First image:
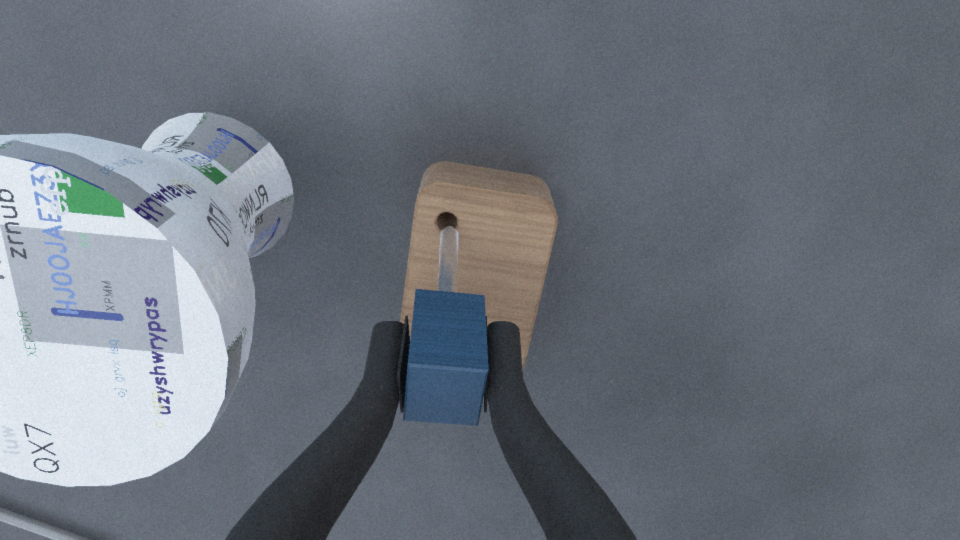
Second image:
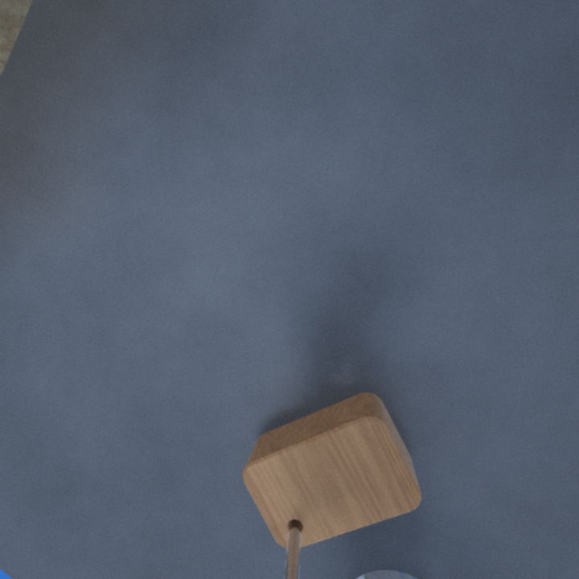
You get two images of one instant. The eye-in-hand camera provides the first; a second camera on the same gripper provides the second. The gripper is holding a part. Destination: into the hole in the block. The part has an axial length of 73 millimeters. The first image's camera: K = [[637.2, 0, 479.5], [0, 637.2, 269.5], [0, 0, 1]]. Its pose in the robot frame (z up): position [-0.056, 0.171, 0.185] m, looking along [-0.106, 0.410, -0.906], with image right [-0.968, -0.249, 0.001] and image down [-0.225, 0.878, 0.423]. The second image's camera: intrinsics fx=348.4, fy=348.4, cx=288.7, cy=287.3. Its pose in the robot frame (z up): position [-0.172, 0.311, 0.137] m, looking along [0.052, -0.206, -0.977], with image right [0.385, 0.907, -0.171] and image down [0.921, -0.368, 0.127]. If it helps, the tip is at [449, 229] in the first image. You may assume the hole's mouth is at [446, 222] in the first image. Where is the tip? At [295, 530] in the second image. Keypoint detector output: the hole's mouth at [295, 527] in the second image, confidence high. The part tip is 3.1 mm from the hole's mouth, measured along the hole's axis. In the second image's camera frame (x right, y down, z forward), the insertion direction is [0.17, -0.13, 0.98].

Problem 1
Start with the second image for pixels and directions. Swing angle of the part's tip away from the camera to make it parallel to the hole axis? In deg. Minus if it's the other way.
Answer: -7.1
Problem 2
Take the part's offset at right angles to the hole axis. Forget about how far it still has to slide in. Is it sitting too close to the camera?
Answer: Yes
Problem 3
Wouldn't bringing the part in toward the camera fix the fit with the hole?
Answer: No
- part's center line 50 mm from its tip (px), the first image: [446, 331]
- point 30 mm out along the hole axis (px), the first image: [441, 262]
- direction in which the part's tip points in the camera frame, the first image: [-0.02, -0.55, 0.83]
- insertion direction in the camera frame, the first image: [0.00, -0.42, 0.91]
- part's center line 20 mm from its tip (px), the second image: [292, 567]
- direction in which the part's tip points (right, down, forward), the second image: [0.07, -0.02, 1.00]
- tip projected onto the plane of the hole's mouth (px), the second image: [296, 524]
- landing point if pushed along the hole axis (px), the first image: [449, 226]
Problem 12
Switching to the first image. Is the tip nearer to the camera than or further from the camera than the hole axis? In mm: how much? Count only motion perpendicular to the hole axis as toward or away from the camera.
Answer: further, 1.0 mm
